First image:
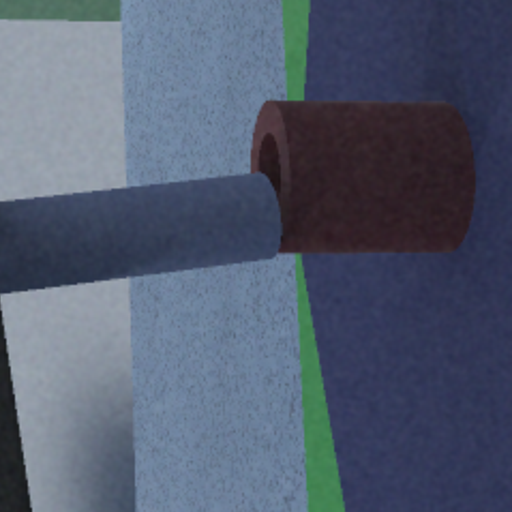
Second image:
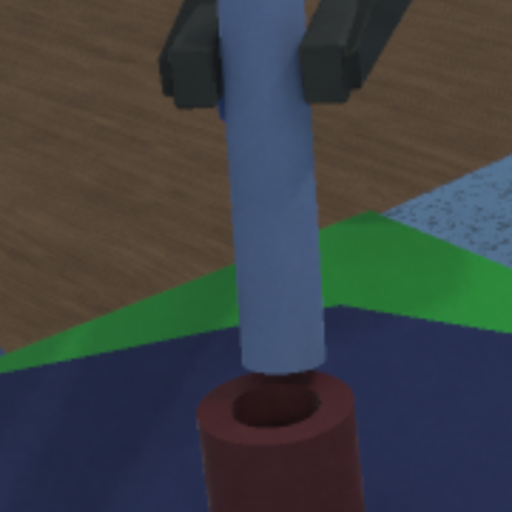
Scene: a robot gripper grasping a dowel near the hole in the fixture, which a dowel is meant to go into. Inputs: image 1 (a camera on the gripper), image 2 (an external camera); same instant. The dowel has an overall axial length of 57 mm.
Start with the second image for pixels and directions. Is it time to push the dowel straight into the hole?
Not yet. Tilt the dowel's rear end 3° to the left and 9° nearer to the camera, pivoting on its tip. Shift the dowel 2 mm to the left and 9 mm nearer to the camera. Then slide it straight in.
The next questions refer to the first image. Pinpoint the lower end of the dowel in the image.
x=264, y=215
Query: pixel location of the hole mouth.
x=268, y=176
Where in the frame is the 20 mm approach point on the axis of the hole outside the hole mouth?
x=138, y=176
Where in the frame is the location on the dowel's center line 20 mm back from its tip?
x=132, y=231
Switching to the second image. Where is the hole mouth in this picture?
x=275, y=405
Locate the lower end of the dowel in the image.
x=283, y=360
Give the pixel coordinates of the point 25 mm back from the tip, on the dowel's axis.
x=273, y=198
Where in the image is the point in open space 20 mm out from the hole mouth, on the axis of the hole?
x=260, y=282
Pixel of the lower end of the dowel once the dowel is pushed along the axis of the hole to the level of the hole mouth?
x=285, y=376
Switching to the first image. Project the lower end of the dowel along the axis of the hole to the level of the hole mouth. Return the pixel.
x=282, y=215
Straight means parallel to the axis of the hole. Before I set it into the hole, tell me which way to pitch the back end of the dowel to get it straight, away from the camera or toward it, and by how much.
Away from the camera by 7°
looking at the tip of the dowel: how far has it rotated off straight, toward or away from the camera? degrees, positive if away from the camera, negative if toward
+7°
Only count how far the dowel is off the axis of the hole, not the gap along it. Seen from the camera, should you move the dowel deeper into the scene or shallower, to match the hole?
Deeper
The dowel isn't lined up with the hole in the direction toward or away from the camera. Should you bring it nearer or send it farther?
Farther
